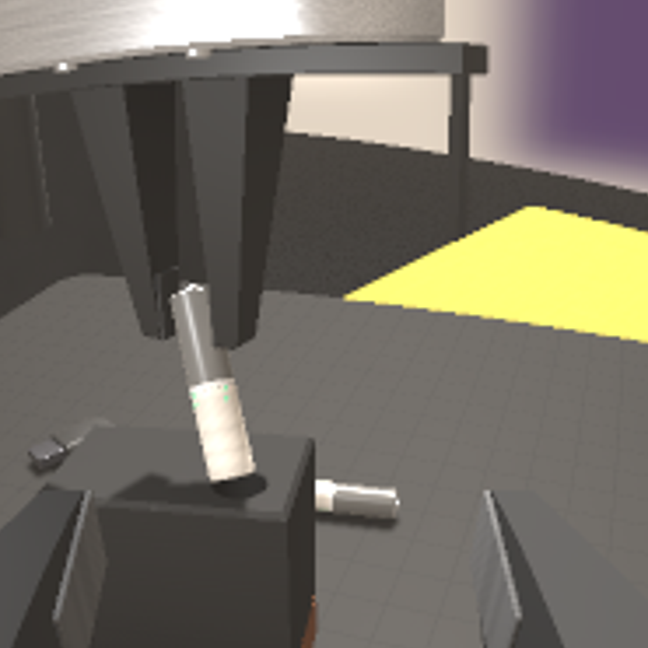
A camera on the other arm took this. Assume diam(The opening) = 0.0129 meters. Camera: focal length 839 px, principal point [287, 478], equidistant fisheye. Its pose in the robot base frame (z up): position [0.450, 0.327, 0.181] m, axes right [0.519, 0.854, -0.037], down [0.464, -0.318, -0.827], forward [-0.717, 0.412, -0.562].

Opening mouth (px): [239, 483]
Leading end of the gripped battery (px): [233, 477]
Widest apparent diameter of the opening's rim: 55 px
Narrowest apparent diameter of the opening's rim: 27 px
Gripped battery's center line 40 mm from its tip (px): [195, 309]
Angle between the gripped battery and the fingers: 28.0 deg
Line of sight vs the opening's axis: 60.5 deg
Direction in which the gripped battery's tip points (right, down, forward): [0.22, 0.97, 0.04]
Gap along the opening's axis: 3.4 mm
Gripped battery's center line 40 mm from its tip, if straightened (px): [223, 310]
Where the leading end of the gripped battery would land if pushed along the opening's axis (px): [233, 490]
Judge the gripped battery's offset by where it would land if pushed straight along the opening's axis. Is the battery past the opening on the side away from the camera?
No
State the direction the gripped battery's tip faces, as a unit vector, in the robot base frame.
[0.54, -0.10, -0.84]
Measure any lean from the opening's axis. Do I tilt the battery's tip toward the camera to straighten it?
No.
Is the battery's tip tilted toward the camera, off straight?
Yes.
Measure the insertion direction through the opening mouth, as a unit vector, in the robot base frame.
[0.07, -0.06, -1.00]
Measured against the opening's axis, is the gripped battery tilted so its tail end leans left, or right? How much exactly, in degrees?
Left, 9.5 deg
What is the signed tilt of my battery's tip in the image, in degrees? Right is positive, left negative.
9.5°
